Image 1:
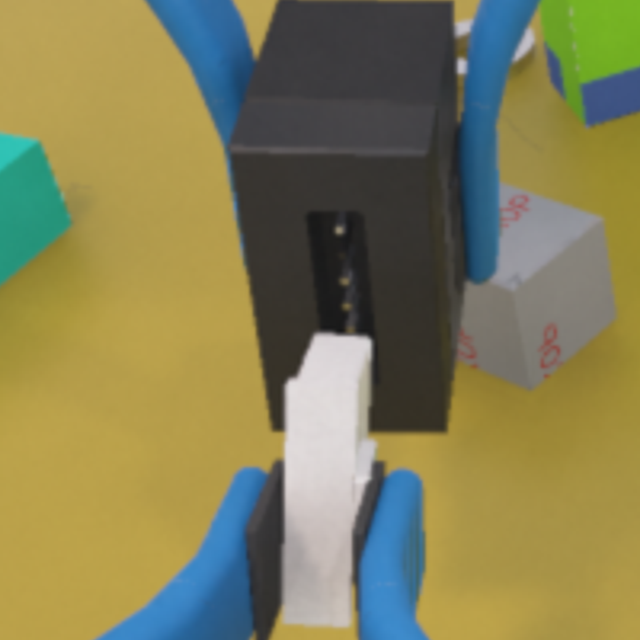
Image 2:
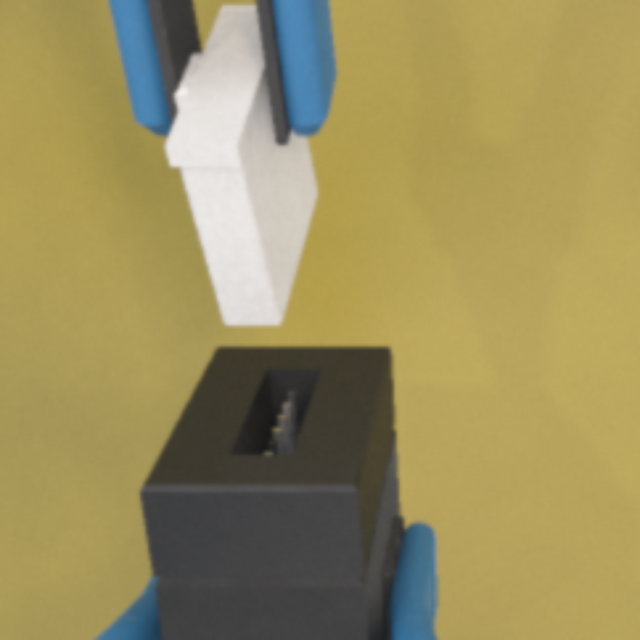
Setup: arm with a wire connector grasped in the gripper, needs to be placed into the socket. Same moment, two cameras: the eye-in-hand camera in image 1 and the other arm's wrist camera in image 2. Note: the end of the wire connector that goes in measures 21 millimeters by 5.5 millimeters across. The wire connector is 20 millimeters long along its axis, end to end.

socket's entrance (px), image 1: (344,302)
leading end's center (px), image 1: (339,437)
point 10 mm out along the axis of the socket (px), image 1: (331,360)
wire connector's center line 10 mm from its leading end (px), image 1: (329,472)
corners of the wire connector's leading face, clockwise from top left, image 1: (313,332), (371,336), (364,537), (309,534)
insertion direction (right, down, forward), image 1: [0.00, -0.68, 0.73]
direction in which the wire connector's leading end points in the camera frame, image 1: [-0.06, -0.39, 0.92]
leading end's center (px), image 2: (273,257)
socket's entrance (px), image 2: (278,408)
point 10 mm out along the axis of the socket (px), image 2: (269,310)
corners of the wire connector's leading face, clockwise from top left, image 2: (266,192), (319,192), (281,328), (223,327)
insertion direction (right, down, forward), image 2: [0.00, 0.86, 0.51]
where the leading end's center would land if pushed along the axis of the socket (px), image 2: (285,380)
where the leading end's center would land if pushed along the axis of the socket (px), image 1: (355,360)
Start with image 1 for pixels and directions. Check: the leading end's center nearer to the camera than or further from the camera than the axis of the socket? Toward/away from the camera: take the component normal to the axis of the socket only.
further
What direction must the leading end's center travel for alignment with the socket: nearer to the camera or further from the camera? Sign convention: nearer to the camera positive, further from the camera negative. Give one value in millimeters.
7
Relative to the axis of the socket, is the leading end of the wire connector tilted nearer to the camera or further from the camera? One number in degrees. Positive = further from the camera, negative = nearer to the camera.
20
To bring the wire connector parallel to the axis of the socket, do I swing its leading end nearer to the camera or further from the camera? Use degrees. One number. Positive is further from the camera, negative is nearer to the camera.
-20
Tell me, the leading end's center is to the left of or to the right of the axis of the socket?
right
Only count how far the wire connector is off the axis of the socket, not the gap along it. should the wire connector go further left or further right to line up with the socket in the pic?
further left
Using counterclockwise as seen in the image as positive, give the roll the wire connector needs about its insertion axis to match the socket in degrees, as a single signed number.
5
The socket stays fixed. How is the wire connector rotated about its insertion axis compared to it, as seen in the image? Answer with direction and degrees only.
clockwise 5 degrees
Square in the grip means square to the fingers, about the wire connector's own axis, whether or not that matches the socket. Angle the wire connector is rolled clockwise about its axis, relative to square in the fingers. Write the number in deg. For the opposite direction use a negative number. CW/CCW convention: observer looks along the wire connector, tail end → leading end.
4
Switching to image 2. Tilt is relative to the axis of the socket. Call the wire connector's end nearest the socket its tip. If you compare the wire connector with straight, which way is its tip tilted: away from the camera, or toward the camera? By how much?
Away from the camera, 19 degrees
